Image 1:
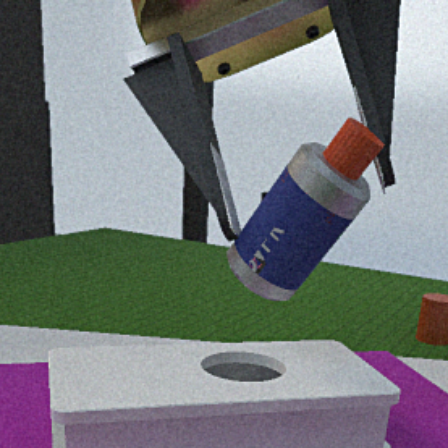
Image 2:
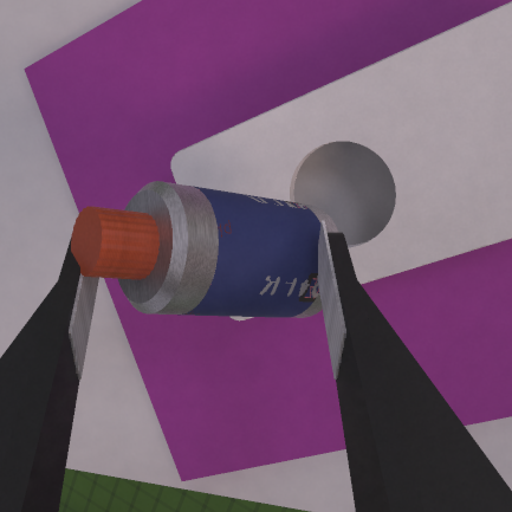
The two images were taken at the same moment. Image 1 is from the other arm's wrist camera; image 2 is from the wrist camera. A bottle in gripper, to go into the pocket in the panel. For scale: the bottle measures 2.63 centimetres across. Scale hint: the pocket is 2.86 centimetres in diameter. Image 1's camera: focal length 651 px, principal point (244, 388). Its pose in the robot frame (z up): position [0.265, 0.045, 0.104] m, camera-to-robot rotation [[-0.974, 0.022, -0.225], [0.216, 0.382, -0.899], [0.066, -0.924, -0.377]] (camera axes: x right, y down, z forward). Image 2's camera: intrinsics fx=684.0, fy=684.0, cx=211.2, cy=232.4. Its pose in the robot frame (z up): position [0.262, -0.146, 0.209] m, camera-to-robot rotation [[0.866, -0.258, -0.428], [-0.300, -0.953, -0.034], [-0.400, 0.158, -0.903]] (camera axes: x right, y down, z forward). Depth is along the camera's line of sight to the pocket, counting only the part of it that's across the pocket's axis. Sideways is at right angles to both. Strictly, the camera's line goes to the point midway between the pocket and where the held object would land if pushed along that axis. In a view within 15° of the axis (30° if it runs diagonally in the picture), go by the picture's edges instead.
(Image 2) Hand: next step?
Swing the bottle's rear end 26.5° toward the bottom of the picture and 21.1° toward the viewer, pivoting on its leading end. Shift the bottle 9.9 mm toward the top of the picture and 8.1 mm toward the viewer. Then guide it straight in.
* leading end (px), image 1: (257, 277)
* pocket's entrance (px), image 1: (243, 365)
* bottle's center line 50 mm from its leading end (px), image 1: (351, 151)
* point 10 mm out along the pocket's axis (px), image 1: (245, 337)
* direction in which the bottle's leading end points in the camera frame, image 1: [-0.54, 0.65, 0.53]
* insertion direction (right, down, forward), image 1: [-0.07, 0.92, 0.38]
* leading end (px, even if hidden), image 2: (307, 261)
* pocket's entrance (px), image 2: (341, 195)
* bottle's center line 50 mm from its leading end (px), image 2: (118, 244)
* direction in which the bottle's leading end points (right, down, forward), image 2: [0.81, 0.09, 0.58]
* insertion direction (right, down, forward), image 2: [0.40, -0.16, 0.90]
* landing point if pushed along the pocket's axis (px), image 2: (334, 241)
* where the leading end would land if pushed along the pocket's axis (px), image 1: (251, 354)
